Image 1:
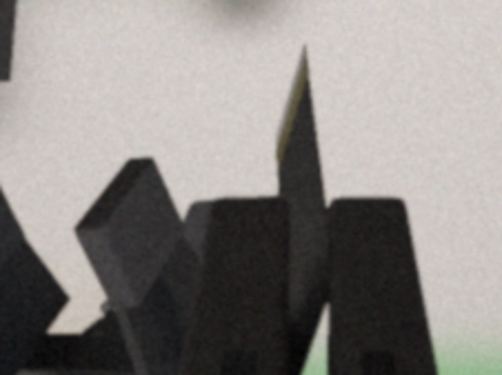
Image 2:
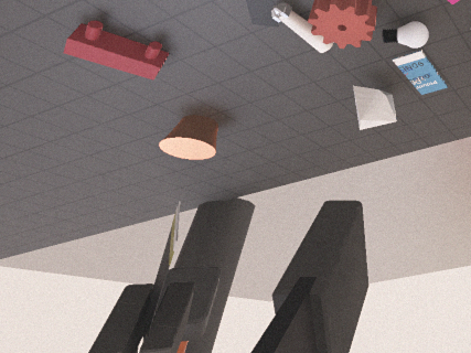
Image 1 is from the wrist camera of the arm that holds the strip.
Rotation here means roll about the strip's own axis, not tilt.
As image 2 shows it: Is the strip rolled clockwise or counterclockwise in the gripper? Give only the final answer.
Counterclockwise
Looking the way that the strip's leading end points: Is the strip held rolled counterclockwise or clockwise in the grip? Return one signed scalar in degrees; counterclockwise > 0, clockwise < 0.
-16
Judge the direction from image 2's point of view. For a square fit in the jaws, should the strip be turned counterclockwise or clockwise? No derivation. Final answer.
Clockwise
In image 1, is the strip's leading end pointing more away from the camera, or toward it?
Away
